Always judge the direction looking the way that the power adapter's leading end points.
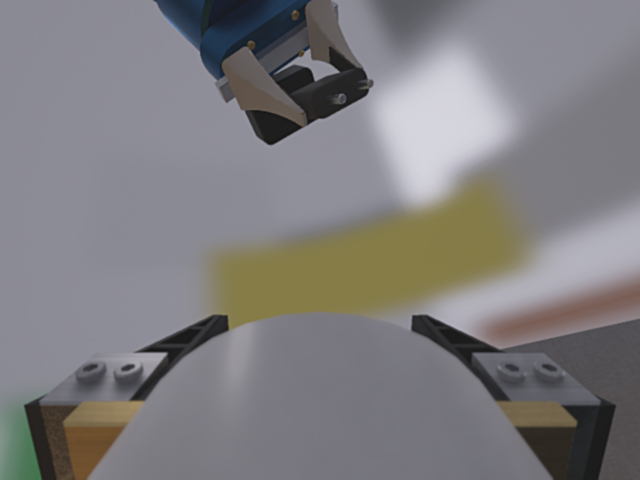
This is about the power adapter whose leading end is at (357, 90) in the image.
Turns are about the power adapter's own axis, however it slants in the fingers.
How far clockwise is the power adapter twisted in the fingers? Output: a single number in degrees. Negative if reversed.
-8

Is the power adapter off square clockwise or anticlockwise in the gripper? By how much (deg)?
Anticlockwise, 8°

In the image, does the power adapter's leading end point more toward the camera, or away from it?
Toward
